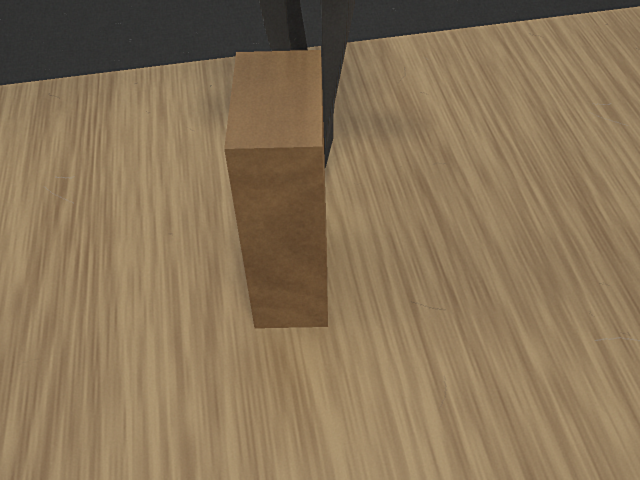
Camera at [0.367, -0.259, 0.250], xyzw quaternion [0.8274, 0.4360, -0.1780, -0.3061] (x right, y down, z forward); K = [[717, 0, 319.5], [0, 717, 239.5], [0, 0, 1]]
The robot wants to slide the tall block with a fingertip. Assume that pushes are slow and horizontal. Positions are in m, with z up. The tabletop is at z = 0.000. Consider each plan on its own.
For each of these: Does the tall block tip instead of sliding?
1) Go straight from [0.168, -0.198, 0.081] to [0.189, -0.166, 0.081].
Yes
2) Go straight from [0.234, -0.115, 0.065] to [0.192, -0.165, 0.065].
Yes
